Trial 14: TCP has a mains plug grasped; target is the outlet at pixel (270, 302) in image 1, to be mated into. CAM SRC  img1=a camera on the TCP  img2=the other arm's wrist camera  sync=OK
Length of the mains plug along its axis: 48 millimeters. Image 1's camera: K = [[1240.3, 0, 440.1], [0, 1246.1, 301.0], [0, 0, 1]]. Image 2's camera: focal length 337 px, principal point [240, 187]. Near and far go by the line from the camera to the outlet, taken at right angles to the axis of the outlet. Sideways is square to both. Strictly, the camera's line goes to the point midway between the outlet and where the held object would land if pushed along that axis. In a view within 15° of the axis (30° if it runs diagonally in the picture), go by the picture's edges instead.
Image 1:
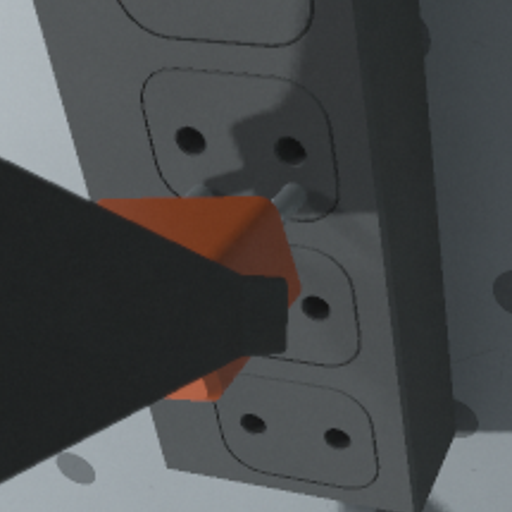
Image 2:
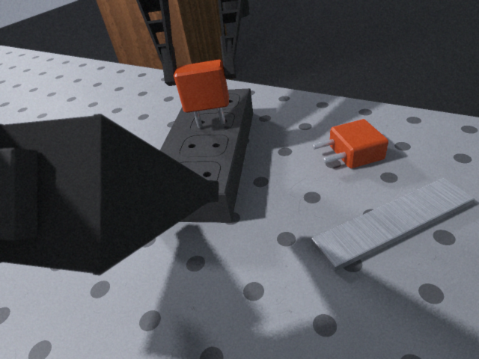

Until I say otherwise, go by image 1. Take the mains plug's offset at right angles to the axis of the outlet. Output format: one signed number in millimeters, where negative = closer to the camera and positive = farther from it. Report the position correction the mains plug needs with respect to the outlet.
21.1
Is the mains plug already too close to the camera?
Yes
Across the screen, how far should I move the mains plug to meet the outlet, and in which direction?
14.6 mm to the right
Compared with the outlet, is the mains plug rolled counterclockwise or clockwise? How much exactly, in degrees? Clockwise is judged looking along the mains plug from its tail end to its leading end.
9 degrees counterclockwise
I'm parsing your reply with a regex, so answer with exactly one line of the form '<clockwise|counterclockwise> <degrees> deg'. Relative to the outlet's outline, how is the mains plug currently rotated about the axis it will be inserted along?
counterclockwise 9 deg
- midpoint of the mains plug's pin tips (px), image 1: [249, 193]
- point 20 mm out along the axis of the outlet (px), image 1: [224, 369]
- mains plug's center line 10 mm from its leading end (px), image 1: [222, 221]
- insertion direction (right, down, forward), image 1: [0.30, -0.60, 0.74]
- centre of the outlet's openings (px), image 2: [204, 145]
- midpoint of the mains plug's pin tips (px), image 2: [211, 125]
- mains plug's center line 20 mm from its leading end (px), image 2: [206, 102]
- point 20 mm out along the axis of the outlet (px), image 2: [198, 122]
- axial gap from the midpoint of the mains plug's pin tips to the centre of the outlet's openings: 1.6 mm
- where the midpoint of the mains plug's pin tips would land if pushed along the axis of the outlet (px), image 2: [211, 127]
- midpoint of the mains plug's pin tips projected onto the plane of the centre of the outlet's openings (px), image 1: [253, 188]
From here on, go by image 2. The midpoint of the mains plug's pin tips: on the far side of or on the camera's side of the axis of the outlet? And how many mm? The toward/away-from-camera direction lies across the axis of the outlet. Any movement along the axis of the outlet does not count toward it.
24.0 mm to the far side
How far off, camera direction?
24.0 mm too far from the camera.
